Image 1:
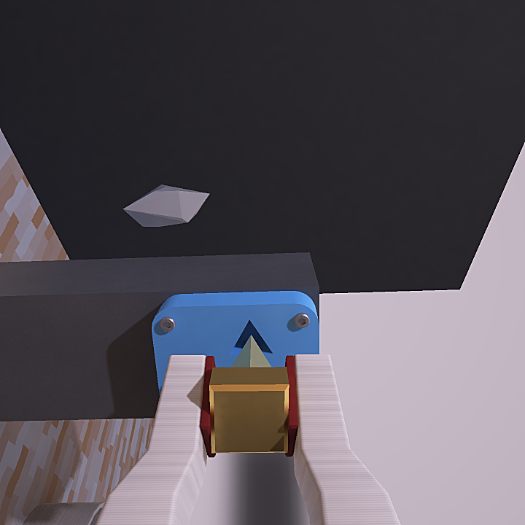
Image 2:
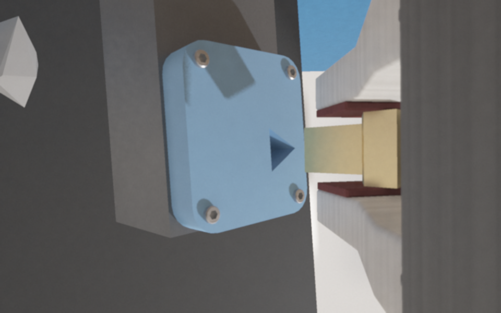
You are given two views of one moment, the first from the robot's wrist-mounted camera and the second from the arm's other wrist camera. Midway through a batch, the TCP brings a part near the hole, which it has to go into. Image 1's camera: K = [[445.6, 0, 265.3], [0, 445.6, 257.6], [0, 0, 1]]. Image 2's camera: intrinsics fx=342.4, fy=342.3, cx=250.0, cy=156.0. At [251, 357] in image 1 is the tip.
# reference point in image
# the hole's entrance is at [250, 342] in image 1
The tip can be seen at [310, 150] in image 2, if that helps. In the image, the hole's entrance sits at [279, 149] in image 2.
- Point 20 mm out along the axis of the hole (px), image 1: [247, 376]
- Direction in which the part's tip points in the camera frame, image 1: [-0.02, -0.25, 0.97]
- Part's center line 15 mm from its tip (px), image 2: [356, 149]
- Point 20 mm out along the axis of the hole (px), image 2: [330, 146]
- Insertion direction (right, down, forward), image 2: [-0.67, 0.03, 0.74]
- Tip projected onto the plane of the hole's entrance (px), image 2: [282, 151]
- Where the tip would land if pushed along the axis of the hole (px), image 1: [253, 338]
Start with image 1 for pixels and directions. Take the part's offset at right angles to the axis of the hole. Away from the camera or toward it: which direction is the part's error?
Toward the camera.
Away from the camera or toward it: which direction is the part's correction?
Away from the camera.
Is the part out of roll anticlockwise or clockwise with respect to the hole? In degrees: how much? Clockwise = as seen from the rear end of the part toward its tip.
2 degrees clockwise
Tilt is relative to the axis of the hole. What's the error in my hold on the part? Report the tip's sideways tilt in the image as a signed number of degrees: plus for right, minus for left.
-2°
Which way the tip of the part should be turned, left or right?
It should be turned to the right.
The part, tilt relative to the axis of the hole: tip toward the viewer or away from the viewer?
Away
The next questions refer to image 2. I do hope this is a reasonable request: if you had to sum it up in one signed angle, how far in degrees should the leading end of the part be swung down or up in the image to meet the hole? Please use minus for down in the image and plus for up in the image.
-2°
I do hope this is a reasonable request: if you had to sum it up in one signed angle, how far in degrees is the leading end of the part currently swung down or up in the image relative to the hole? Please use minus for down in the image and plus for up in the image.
+2°
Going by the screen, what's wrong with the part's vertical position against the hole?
It's low
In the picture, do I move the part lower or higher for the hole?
Move it higher in the picture.
